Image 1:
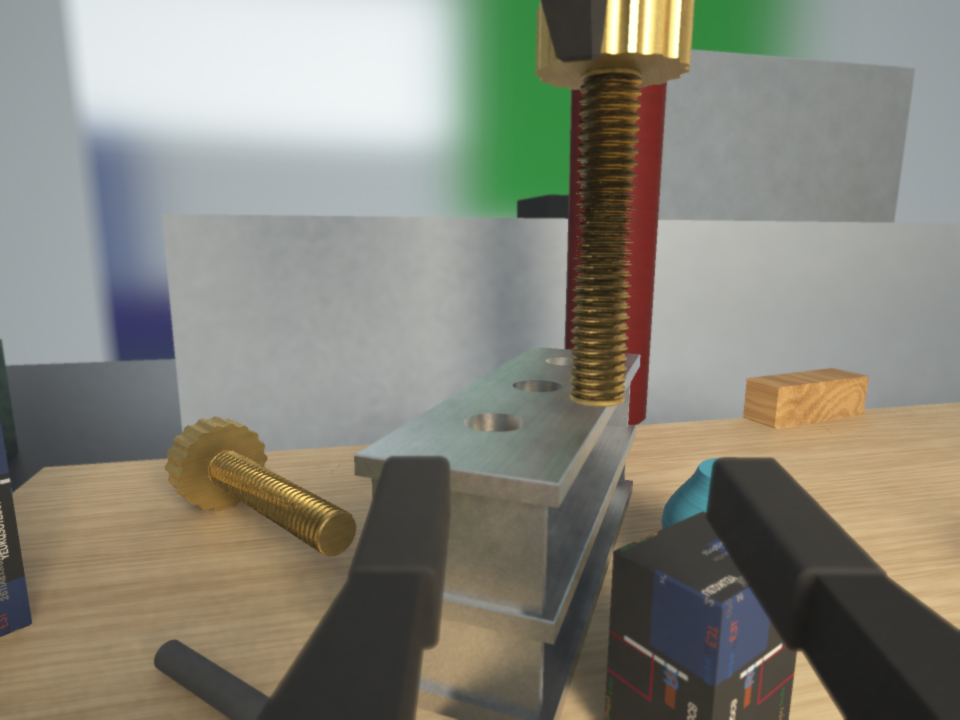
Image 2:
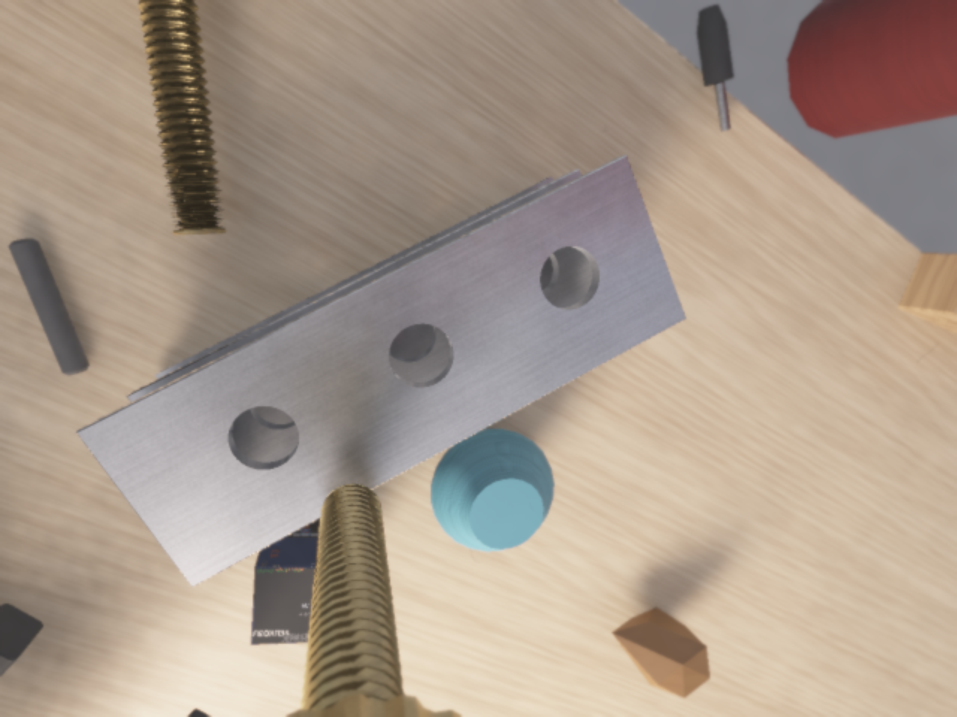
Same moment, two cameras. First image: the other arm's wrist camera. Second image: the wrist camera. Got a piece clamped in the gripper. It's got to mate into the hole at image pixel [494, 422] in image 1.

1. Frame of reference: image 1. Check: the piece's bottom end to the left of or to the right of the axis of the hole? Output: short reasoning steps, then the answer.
Tip at (596, 399), hole at (494, 422)
Gap along the axis ≈ 6.5 mm
Pushed straight in, it lands at (595, 421)
Its miss has a component of 101.0 px to the right
Scale that way ≈ 3.54 px/mm
Offset = 101.0 / 3.54 = 28.5 mm
Final answer: Right

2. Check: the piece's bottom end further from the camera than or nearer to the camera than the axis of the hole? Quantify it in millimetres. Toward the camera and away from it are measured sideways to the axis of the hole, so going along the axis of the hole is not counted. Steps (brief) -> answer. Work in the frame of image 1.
Image 1: tip at (596, 399), hole at (494, 422)
Image 2: tip at (351, 509), hole at (264, 438)
Let g be the gap along the axis, d the offset away from image 1's camera, and s the offset to the right in image 1
s ≈ 28.6 mm
In image 1 it looks 6.7 mm out along the axis: 0.96 g + 0.3 d - 0.03 s = 6.7
In image 2 it looks 10.2 mm out along the axis: 0.35 g - 0.85 d + 0.4 s = 10.2
Solving: g = 6.6 mm, d = 4.2 mm
Final answer: Further, 4.2 mm
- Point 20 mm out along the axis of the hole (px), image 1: (495, 353)
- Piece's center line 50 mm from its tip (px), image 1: (604, 218)
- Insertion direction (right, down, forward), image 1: [-0.01, 0.98, 0.20]
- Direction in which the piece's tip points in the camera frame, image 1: [-0.01, 0.98, 0.20]
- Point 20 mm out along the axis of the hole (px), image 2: (251, 467)
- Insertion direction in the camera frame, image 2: [-0.22, -0.20, 0.96]
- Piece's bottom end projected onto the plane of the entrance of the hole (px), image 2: (351, 499)
